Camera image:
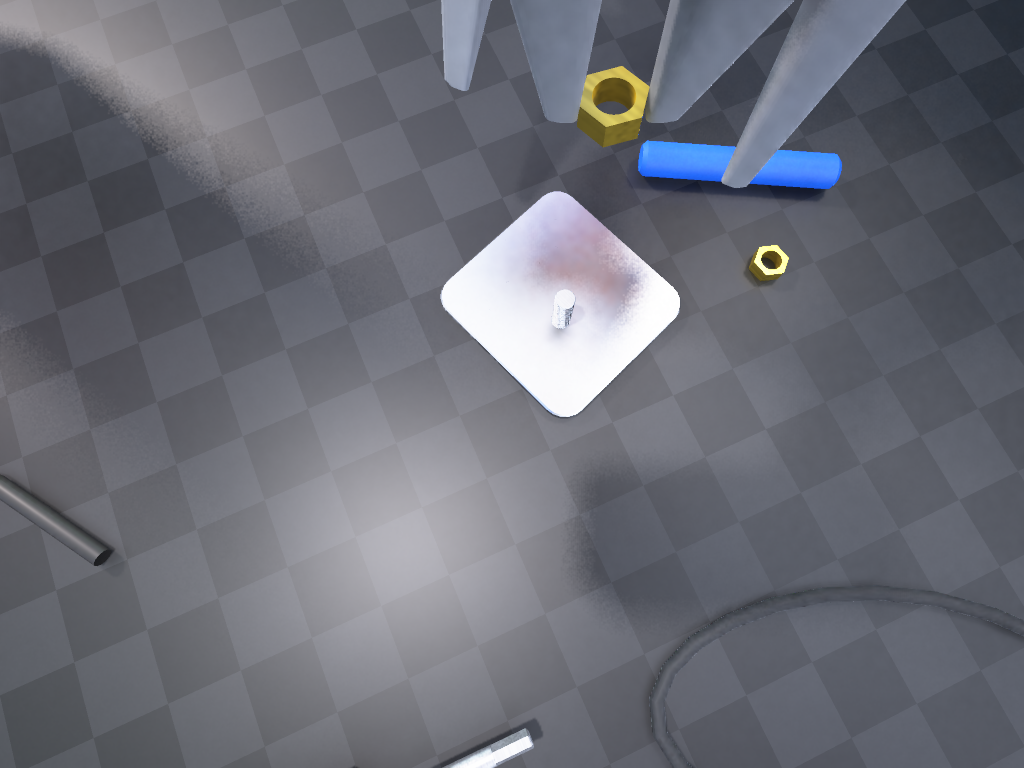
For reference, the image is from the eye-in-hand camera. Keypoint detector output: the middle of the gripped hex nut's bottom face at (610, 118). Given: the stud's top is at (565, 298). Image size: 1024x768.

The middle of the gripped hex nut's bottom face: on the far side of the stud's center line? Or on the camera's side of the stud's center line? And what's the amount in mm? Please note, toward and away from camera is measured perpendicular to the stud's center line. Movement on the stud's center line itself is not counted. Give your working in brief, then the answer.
Bottom at (610, 118), stud at (565, 298)
Gap along the axis ≈ 77.8 mm
Pushed straight on, it lands at (567, 302)
Its miss has a component of 2.8 px towards the camera
Scale that way ≈ 3.33 px/mm
Offset = 2.8 / 3.33 = 0.8 mm
Answer: camera's side, 0.8 mm
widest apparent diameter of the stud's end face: 21 px
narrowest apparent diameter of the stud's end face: 19 px
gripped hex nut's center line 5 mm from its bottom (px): (614, 96)
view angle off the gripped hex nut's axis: 38°
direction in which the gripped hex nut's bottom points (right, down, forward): [0.05, 0.26, 0.97]
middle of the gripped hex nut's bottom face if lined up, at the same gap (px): (605, 113)
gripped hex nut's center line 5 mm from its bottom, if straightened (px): (615, 96)
